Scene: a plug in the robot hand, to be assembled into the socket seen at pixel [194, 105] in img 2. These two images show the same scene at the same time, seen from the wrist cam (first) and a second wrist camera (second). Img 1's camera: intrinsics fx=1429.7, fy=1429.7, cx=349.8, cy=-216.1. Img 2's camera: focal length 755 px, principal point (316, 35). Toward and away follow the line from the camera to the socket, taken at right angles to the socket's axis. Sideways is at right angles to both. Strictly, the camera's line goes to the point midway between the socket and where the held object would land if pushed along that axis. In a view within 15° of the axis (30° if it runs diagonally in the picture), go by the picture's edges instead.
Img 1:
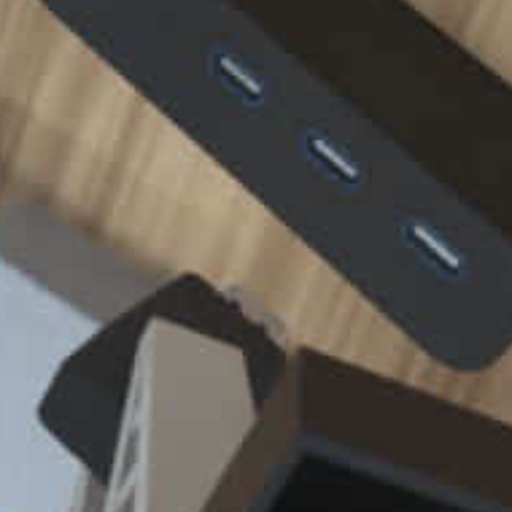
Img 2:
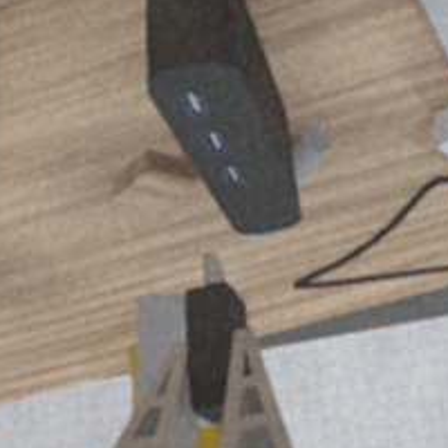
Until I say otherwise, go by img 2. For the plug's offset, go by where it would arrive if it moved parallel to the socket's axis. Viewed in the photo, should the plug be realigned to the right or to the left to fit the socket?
Left
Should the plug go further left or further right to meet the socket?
left
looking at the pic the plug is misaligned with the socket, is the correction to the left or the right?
to the left
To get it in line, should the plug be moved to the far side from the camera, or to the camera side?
To the camera side, 7 mm.
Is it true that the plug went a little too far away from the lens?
Yes
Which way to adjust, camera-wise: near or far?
Near.
